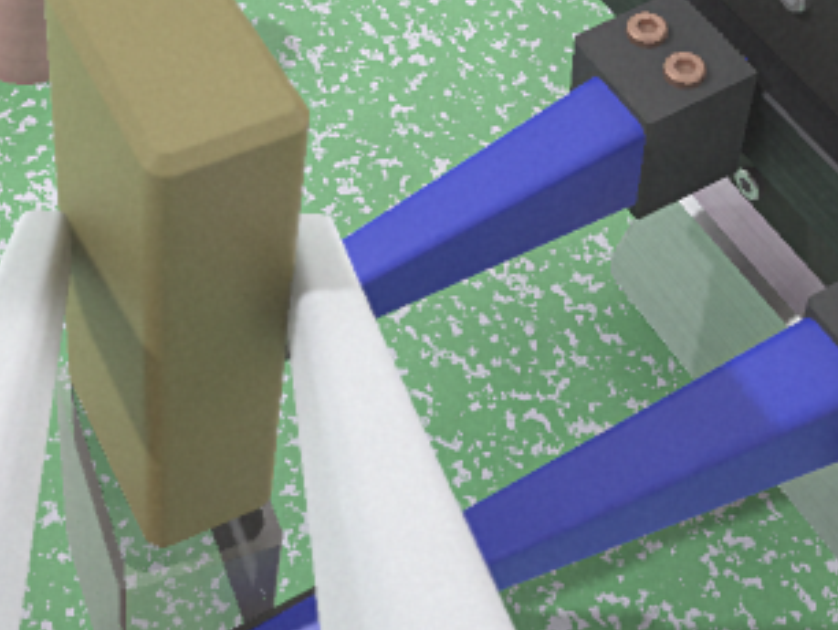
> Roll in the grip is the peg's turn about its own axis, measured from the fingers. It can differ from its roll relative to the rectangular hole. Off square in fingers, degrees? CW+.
-25.3°
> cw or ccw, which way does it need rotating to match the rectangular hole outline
cw
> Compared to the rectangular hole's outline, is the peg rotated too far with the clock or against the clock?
against
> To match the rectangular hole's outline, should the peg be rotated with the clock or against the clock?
with
